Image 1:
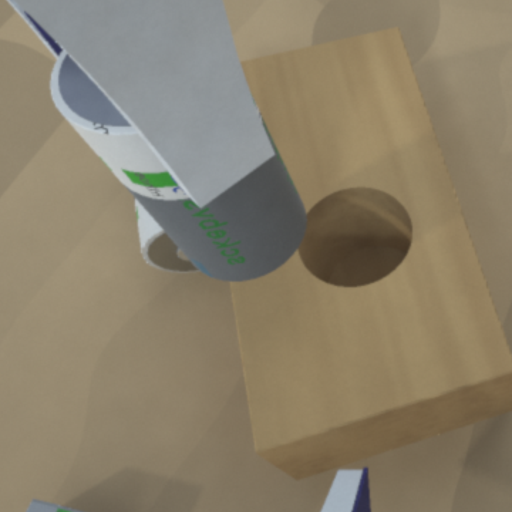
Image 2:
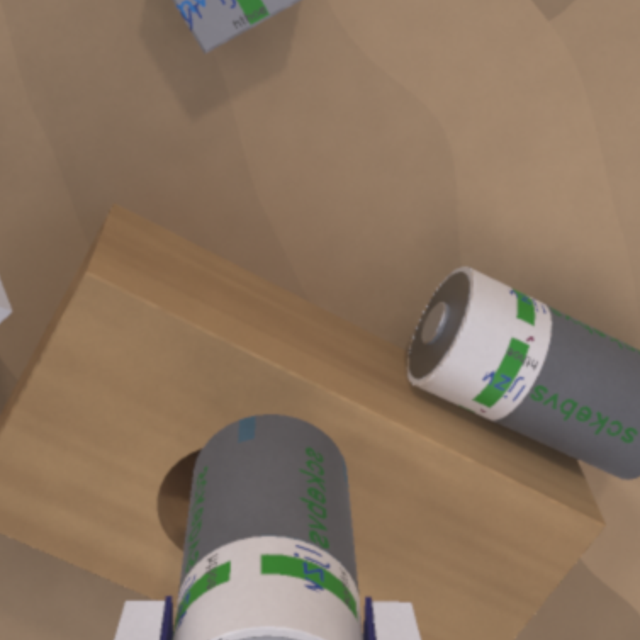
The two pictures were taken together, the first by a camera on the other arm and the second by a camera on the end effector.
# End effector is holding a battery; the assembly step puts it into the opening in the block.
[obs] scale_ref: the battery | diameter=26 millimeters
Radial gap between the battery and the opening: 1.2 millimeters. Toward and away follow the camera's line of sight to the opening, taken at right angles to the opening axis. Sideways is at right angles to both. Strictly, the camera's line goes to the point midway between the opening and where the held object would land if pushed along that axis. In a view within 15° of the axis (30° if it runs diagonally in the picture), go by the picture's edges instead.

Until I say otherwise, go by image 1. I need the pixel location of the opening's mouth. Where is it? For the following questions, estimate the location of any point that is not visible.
[355, 235]
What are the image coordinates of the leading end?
[246, 228]
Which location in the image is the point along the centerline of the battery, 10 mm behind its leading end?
[230, 203]
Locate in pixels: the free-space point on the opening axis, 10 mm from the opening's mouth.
[347, 214]
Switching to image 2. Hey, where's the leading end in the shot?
[270, 479]
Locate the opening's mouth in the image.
[231, 506]
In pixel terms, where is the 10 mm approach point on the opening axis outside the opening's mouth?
[228, 539]
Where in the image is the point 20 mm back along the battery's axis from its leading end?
[269, 556]
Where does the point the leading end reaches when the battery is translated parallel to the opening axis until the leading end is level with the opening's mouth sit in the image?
[271, 418]
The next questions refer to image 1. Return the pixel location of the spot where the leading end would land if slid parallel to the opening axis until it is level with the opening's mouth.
[272, 267]
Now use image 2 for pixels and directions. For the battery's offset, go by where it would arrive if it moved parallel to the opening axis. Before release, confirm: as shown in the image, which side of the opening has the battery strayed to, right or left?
Right
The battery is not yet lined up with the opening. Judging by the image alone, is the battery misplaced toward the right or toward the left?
Toward the right
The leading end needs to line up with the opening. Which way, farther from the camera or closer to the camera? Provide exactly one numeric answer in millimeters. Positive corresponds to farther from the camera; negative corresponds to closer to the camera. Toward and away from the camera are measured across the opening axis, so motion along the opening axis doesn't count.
+20
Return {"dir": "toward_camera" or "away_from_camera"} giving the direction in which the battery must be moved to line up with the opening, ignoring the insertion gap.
{"dir": "away_from_camera"}
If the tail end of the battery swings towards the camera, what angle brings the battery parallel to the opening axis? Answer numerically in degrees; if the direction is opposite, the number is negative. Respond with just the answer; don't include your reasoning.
0
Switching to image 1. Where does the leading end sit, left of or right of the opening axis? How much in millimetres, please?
21 mm left
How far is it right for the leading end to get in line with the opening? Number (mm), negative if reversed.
+21
